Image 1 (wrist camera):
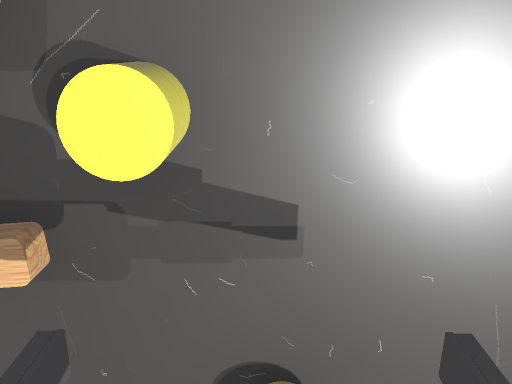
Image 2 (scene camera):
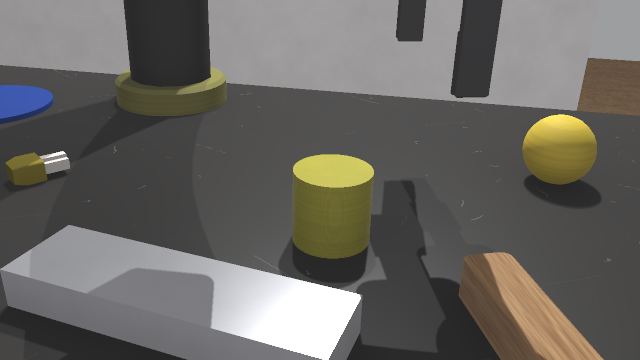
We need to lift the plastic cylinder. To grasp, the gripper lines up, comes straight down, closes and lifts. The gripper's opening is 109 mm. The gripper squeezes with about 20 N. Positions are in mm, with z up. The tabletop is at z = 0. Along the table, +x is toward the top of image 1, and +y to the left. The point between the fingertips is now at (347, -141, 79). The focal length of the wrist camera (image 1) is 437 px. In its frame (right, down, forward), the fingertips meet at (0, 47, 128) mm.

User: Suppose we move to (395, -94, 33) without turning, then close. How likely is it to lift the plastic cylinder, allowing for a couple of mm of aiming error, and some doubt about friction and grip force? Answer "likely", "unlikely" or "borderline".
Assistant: likely

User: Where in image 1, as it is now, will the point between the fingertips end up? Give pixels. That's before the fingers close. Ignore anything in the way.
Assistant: (125, 157)

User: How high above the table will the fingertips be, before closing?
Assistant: 33 mm
